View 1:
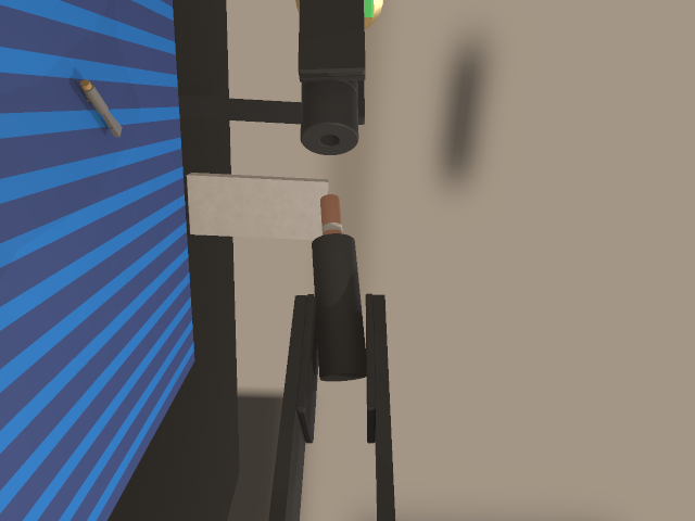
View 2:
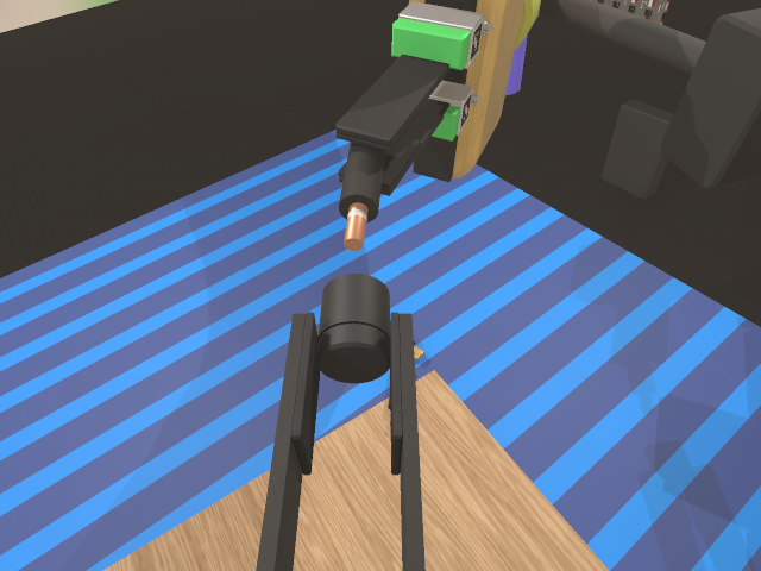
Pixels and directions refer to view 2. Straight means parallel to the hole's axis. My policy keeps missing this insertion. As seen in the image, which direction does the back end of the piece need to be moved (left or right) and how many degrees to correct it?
Left, 4 degrees
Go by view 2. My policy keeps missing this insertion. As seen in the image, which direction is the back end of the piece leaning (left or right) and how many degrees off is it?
Right, 4 degrees
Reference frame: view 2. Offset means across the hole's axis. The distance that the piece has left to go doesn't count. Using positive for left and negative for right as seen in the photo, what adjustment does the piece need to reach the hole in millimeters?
-1.6 mm
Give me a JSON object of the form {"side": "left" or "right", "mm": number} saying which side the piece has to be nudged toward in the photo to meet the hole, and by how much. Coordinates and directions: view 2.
{"side": "right", "mm": 1.6}
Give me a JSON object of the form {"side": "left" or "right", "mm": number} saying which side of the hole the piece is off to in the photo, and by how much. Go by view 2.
{"side": "left", "mm": 1.6}
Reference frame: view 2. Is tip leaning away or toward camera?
away
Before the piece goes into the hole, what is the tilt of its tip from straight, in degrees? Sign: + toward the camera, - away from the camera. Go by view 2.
-5°
